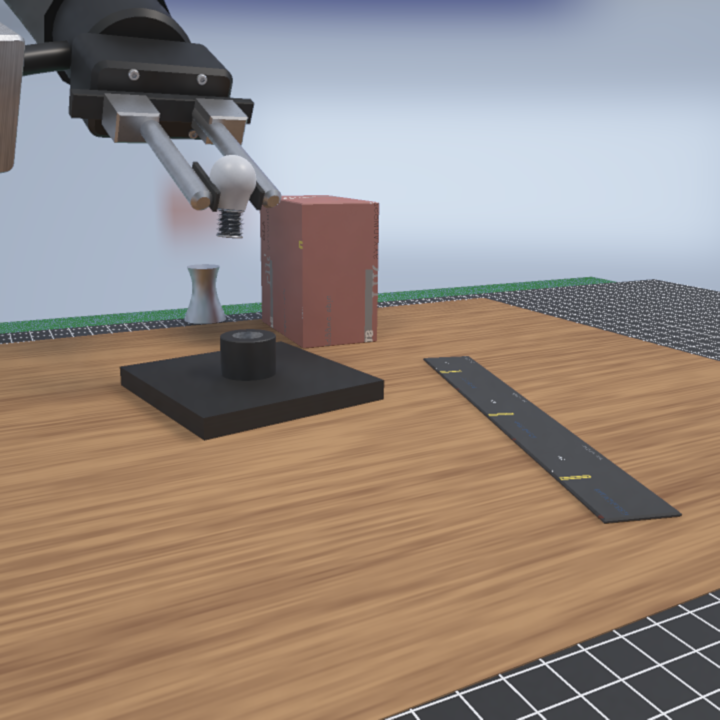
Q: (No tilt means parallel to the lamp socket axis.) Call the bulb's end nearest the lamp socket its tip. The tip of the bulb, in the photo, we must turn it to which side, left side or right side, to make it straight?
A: right
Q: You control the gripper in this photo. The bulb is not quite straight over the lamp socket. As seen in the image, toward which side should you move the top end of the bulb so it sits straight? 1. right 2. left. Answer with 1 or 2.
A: 2
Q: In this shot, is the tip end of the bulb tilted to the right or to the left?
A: It's tilted to the left.
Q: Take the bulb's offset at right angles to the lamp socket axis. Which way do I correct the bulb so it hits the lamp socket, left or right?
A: right
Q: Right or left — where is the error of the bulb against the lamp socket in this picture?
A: Left
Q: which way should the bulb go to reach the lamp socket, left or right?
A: right
